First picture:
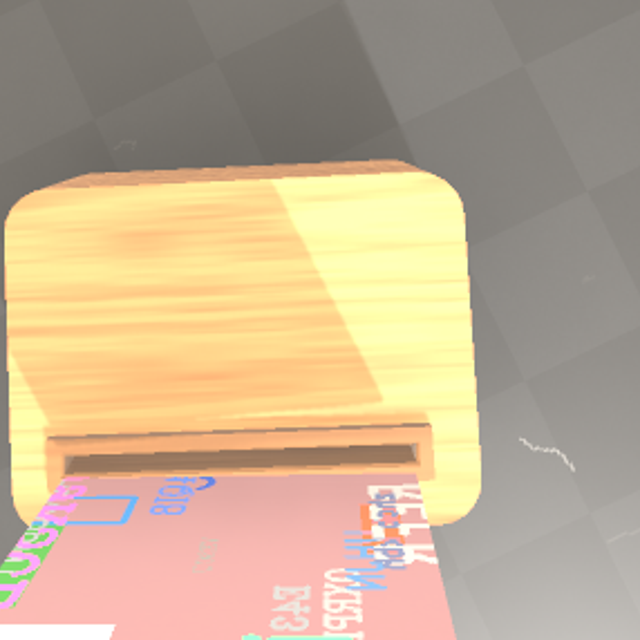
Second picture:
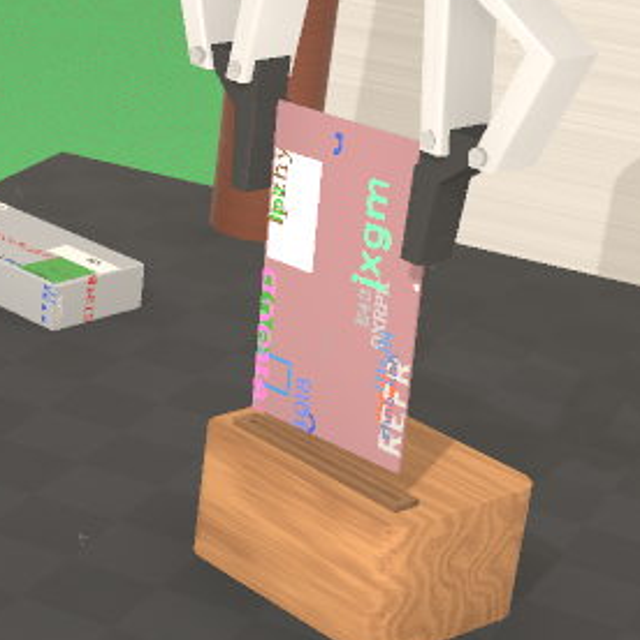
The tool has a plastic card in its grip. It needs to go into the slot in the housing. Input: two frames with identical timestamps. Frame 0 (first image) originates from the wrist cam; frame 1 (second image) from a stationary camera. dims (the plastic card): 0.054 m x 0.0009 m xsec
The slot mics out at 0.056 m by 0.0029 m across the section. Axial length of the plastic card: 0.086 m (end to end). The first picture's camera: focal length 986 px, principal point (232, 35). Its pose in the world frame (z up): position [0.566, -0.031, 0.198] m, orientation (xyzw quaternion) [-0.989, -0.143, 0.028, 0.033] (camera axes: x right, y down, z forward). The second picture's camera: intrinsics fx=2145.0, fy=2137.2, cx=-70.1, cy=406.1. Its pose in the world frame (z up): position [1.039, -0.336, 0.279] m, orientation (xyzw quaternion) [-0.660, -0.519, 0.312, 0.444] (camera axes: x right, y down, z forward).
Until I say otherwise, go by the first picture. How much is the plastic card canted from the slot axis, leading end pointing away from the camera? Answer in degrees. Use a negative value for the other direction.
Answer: 0
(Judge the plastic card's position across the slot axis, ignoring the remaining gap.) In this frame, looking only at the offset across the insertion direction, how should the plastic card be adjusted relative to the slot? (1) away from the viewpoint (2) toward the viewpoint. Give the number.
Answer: 2
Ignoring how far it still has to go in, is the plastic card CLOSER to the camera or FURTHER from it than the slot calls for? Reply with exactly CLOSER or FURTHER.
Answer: FURTHER
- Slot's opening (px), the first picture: (238, 460)
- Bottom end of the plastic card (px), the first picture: (237, 478)
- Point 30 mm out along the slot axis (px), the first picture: (229, 543)
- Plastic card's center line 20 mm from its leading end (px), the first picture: (223, 534)
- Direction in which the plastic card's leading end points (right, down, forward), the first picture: [0.10, 0.07, 0.99]
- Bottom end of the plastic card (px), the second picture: (323, 439)
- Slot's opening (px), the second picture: (323, 457)
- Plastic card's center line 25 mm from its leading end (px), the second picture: (332, 350)
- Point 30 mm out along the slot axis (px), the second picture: (337, 353)
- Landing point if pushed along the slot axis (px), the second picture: (320, 457)
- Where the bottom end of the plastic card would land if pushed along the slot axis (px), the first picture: (238, 465)
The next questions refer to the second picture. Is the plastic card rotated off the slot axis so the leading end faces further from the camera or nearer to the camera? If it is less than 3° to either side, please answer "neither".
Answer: neither
